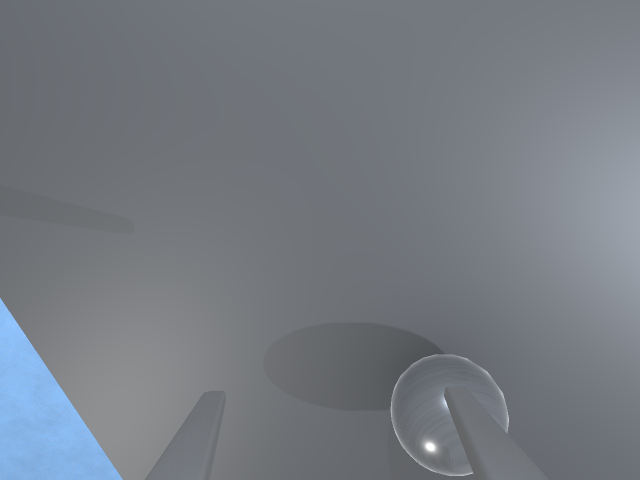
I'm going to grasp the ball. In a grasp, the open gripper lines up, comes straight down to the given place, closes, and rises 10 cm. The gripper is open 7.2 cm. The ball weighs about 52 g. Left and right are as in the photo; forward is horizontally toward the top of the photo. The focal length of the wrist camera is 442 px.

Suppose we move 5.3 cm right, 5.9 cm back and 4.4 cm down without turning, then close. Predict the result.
It's held firmly, and lifts cleanly.

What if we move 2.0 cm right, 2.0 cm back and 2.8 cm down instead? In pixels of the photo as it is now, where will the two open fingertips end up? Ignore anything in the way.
[291, 382] and [467, 379]

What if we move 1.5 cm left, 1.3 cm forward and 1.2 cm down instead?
[185, 342] and [396, 338]
